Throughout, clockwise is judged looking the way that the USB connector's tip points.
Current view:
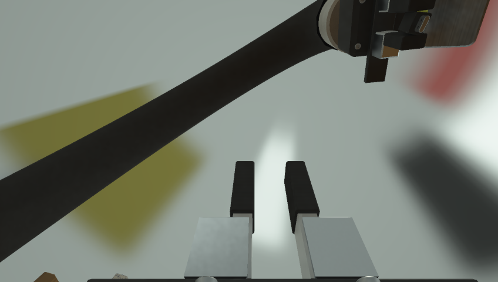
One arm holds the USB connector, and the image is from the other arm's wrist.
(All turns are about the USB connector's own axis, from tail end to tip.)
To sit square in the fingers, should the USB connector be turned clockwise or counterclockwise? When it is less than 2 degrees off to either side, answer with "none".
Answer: Clockwise
